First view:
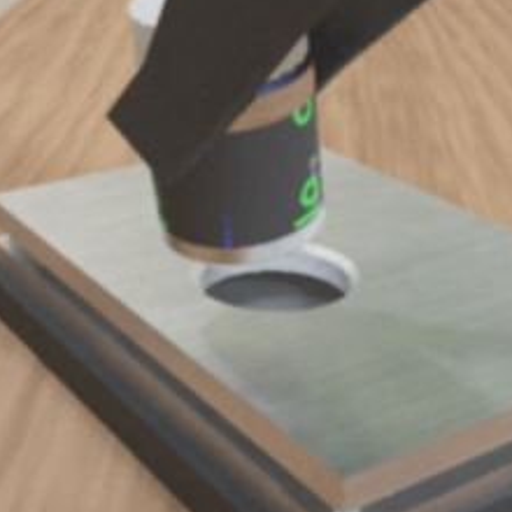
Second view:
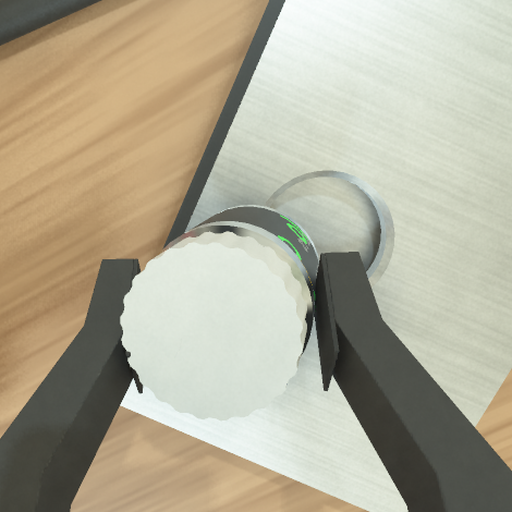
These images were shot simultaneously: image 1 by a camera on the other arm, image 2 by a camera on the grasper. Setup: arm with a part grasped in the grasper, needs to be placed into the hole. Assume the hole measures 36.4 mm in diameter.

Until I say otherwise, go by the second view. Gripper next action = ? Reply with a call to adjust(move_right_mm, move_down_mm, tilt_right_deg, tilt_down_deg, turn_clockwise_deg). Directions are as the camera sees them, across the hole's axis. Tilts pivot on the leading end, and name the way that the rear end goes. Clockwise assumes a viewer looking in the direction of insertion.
adjust(21.3, -4.6, 11, 0, 0)
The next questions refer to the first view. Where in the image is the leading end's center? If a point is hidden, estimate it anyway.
[242, 226]
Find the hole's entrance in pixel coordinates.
[274, 273]
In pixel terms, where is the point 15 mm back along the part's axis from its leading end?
[235, 165]
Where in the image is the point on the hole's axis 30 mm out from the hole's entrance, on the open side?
[276, 154]
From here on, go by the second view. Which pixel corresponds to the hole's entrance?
[323, 241]
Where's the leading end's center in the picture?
[251, 271]
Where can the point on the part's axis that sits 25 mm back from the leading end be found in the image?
[234, 296]
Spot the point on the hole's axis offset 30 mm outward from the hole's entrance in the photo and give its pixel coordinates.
[343, 263]
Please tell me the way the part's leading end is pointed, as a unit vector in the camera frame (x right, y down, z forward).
[0.26, -0.22, 0.94]
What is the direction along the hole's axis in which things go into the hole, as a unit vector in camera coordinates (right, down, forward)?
[0.07, -0.23, 0.97]
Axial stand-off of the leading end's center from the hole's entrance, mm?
20.5 mm
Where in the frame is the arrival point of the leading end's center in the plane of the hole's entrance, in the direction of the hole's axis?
[248, 255]
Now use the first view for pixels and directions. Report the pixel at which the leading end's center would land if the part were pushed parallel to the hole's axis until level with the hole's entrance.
[242, 312]
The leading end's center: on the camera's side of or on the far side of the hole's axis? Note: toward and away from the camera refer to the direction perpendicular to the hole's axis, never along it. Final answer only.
camera's side
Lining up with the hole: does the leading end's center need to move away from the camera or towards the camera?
away
